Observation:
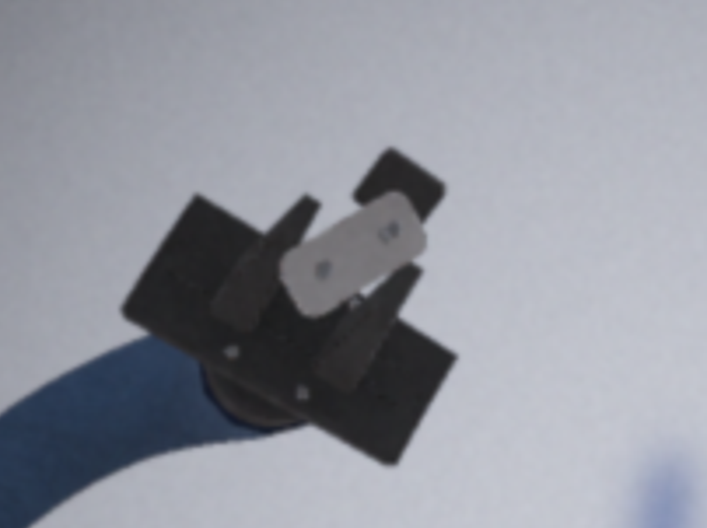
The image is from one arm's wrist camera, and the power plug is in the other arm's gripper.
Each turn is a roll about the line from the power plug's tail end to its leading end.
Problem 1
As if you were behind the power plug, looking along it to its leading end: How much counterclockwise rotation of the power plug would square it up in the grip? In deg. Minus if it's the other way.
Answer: -27
